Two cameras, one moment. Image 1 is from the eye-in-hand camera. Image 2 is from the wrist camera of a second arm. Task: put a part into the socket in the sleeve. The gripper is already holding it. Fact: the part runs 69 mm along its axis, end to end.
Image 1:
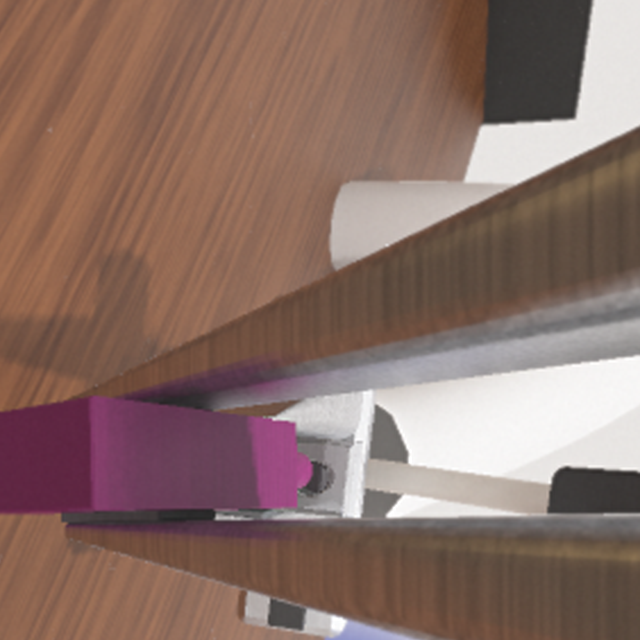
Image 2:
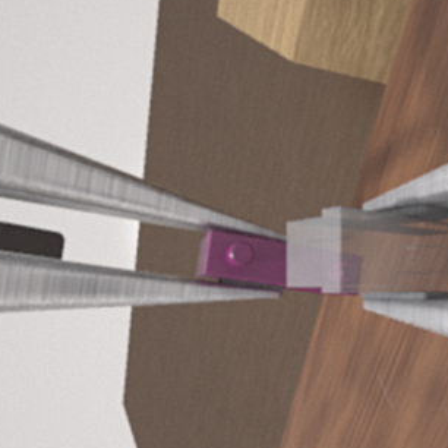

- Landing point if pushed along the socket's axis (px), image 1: (245, 473)
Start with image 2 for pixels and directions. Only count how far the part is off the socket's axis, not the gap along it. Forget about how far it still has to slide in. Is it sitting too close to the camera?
Yes
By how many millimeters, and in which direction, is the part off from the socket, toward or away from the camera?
3.0 mm toward the camera
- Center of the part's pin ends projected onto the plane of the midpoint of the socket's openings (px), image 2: (353, 259)
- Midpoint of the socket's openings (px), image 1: (233, 471)
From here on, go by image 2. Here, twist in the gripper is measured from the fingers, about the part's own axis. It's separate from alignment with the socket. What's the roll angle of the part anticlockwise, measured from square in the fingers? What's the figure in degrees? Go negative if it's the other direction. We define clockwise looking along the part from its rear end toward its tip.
0
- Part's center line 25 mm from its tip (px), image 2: (283, 265)
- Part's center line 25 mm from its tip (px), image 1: (145, 472)
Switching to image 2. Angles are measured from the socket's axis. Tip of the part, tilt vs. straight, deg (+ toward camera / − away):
23°
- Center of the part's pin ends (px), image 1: (220, 475)
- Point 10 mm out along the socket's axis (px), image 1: (224, 471)
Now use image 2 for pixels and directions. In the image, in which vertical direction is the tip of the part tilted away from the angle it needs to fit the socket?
Up
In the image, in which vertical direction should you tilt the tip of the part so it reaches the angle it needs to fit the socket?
Down
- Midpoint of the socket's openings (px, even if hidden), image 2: (360, 258)
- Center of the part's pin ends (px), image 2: (298, 262)
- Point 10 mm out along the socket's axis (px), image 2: (339, 259)
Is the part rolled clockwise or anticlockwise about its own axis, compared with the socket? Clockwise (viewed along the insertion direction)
Anticlockwise
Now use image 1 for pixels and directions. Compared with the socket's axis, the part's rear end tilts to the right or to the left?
Left
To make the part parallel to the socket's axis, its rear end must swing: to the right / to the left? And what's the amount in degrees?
23 degrees right
